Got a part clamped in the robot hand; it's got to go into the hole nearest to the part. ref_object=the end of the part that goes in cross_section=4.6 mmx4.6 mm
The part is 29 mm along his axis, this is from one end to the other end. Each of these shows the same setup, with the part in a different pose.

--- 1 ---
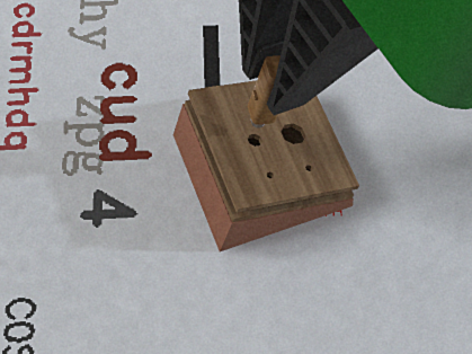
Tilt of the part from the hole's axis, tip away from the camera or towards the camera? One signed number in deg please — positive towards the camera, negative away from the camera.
-1
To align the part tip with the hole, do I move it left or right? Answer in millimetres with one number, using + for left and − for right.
-1

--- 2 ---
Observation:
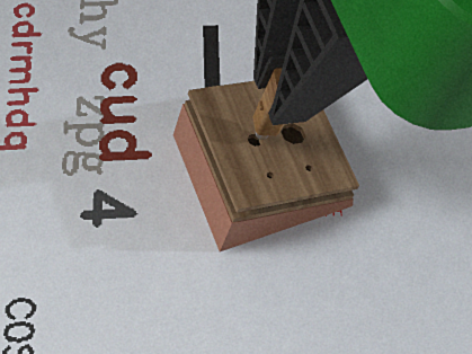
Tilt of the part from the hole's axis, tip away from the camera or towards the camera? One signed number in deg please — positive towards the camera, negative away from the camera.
1
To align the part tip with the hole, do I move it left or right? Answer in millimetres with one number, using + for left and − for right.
1
